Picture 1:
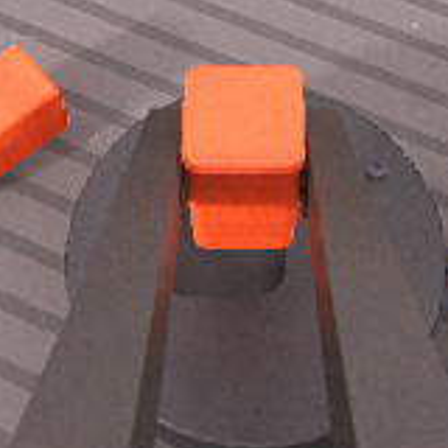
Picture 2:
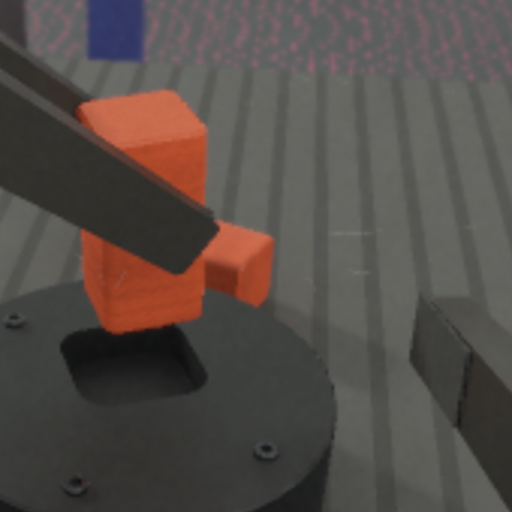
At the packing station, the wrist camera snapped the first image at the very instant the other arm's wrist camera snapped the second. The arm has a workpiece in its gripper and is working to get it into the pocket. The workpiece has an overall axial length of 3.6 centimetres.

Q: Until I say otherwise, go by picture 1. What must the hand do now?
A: Tilt the workpiece's top 2° away from the viewer, pivoting on its tip. Shift the workpiece 4 mm to the left. Then push it straight in.
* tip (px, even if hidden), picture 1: (243, 203)
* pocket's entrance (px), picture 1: (222, 235)
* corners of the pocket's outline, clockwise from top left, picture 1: (162, 178), (284, 178), (286, 297), (156, 296)
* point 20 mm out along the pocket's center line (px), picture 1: (219, 194)
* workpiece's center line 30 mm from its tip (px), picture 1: (243, 132)
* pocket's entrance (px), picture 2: (132, 360)
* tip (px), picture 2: (141, 301)
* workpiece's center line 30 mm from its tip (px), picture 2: (140, 148)
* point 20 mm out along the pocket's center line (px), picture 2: (135, 270)
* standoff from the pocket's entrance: 16 mm
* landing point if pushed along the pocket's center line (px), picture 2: (139, 373)
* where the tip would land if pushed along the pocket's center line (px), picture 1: (243, 235)
